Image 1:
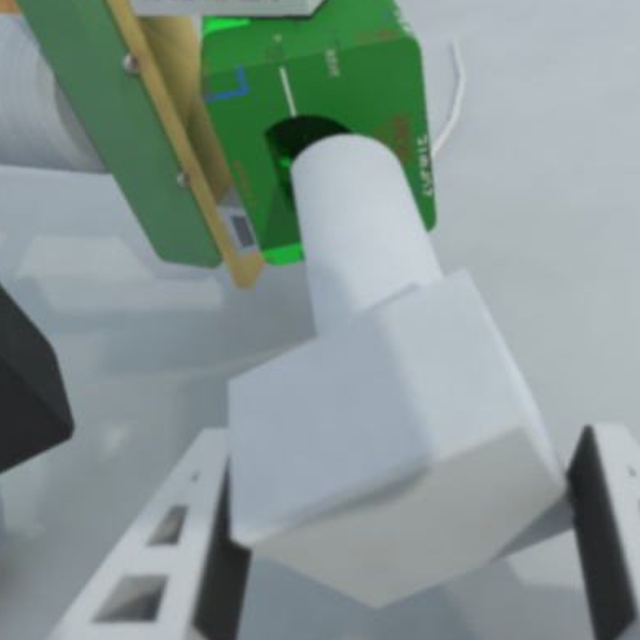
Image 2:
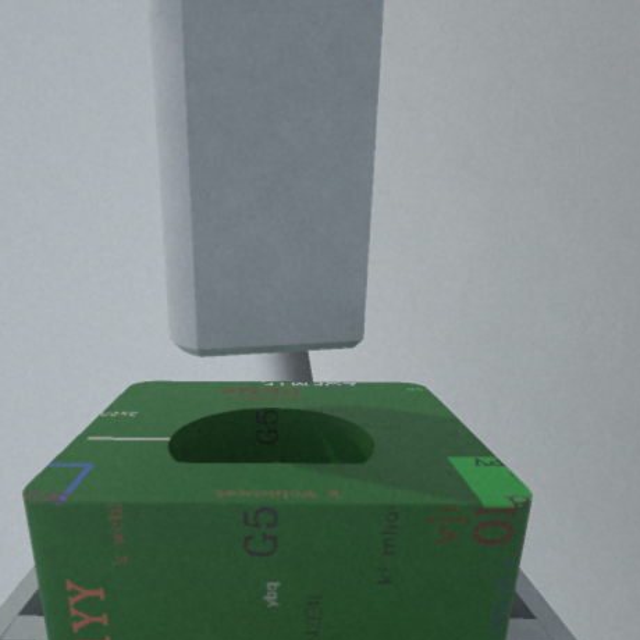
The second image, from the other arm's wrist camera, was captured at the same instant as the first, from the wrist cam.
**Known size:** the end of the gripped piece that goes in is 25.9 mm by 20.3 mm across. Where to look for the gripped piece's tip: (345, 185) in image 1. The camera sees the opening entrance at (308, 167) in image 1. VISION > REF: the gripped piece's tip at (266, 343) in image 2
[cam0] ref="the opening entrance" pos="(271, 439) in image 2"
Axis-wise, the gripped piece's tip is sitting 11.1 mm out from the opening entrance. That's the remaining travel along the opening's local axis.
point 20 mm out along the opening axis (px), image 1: (319, 219)
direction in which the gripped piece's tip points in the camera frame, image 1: [-0.24, -0.70, 0.67]
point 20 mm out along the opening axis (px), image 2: (271, 279)
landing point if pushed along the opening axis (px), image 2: (267, 420)
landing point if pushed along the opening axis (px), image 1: (338, 158)
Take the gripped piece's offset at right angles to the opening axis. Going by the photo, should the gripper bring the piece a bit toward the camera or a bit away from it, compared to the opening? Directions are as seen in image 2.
A bit toward the camera, 7 mm.
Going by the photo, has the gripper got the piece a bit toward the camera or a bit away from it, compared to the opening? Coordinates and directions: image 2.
A bit away from the camera, 7 mm.
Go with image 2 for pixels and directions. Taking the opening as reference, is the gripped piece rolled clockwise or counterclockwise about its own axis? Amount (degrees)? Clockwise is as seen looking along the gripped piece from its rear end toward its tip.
counterclockwise, 18°
